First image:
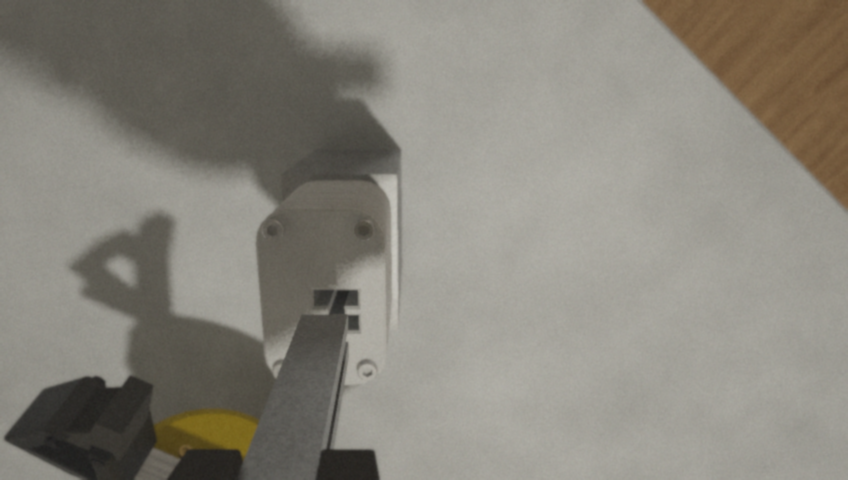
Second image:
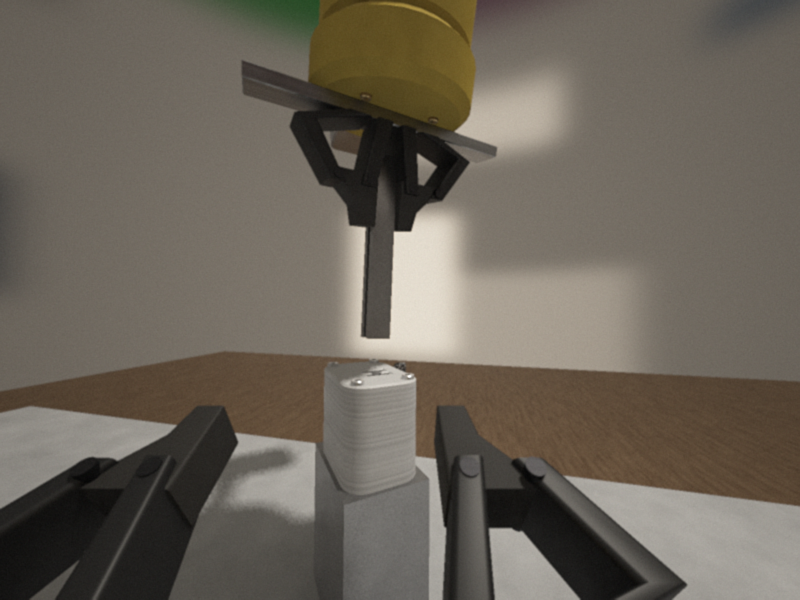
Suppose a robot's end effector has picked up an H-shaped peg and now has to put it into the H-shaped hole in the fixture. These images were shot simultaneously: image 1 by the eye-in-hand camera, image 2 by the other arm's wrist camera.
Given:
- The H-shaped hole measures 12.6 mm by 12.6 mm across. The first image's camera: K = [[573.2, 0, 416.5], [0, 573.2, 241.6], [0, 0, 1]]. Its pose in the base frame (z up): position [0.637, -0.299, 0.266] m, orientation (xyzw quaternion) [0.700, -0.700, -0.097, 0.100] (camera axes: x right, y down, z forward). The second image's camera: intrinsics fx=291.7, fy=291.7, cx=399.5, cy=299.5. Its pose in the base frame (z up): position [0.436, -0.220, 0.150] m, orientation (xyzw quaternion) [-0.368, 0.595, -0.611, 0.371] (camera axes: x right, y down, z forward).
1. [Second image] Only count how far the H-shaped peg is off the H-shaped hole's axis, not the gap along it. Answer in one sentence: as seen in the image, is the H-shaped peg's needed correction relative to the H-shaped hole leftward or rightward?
Its needed correction is rightward.
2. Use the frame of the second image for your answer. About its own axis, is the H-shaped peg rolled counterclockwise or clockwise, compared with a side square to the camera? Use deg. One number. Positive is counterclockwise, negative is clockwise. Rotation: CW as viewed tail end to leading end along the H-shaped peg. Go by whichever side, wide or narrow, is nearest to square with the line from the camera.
22
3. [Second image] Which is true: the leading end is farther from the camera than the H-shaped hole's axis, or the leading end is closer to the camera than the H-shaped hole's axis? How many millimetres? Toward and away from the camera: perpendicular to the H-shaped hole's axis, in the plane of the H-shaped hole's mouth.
0.5 mm farther
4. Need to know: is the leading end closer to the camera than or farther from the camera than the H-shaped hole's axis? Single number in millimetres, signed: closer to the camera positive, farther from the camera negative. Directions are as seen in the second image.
-0.5
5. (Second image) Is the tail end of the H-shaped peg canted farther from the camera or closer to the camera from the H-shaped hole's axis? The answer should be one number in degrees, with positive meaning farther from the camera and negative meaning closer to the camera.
1
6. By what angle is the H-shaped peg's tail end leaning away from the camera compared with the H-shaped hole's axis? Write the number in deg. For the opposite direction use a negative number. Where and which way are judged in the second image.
1
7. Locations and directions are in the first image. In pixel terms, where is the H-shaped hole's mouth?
(336, 311)
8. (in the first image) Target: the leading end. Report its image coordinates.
(325, 335)
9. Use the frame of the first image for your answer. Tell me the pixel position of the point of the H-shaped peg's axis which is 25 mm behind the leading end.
(311, 386)
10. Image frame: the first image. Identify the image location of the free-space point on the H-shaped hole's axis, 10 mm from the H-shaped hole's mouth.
(331, 326)
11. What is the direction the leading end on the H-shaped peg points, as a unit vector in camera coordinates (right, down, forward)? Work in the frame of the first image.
[-0.04, -0.27, 0.96]
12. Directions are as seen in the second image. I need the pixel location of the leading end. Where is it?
(375, 337)
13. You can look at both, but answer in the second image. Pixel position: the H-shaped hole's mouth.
(376, 372)
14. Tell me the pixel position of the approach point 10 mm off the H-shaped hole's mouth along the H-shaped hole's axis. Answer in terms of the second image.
(376, 352)
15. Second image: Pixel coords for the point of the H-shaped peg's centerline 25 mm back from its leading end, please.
(377, 288)
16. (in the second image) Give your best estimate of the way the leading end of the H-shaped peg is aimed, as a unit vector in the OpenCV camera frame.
[-0.04, 1.00, -0.04]
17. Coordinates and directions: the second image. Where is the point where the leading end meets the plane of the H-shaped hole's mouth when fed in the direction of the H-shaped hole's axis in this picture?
(374, 371)
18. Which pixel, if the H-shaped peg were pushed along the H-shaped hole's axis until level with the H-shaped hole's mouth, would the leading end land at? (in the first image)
(334, 308)
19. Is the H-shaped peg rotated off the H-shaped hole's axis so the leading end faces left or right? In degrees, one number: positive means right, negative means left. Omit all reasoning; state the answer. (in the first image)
-2
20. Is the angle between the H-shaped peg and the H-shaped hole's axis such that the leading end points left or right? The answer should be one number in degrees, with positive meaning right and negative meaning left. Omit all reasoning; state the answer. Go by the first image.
-2
